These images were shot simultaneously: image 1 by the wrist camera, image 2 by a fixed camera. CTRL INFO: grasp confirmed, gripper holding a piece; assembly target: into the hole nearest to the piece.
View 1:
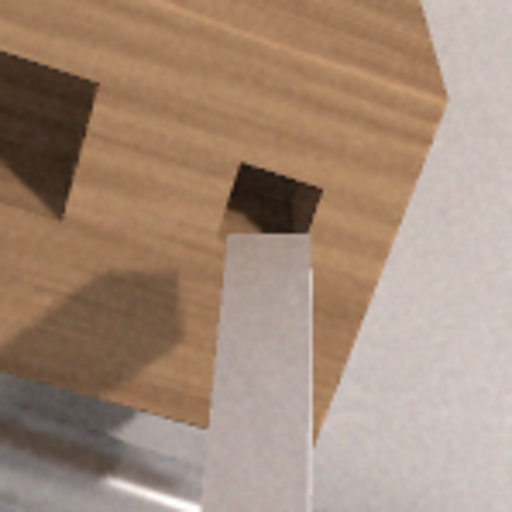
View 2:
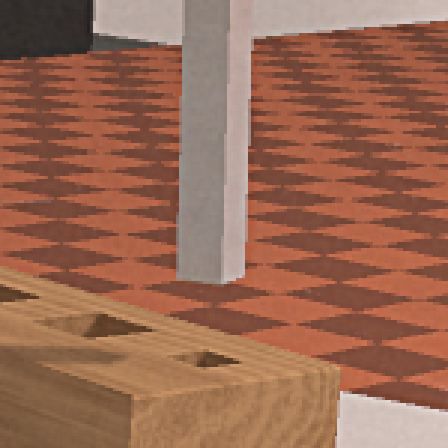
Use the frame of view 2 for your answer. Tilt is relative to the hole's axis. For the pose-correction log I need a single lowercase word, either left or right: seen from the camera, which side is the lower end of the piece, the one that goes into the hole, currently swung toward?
right
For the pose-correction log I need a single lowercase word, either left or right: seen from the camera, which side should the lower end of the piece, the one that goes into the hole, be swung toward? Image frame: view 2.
left
